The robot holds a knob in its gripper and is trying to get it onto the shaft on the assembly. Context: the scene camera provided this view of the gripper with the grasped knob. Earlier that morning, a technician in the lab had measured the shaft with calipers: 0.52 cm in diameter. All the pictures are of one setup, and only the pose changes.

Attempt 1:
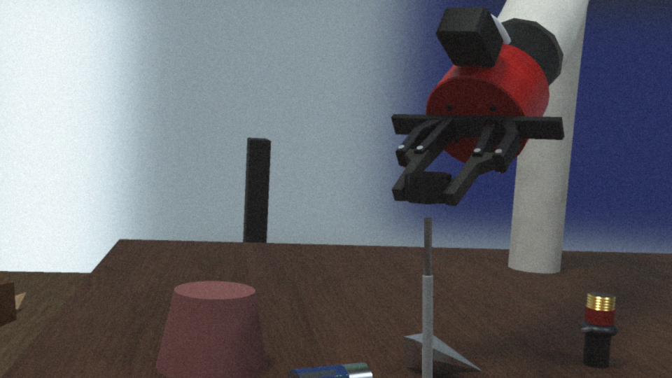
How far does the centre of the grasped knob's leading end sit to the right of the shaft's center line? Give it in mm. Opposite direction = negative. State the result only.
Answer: 0.0
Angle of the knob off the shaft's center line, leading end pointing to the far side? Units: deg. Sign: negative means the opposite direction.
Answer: 0

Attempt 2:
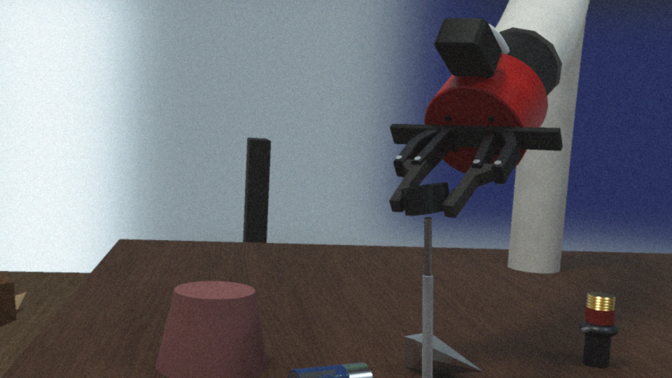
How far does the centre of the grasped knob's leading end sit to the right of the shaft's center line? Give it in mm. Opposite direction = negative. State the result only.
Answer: 0.4
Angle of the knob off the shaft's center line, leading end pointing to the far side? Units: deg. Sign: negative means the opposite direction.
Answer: -5
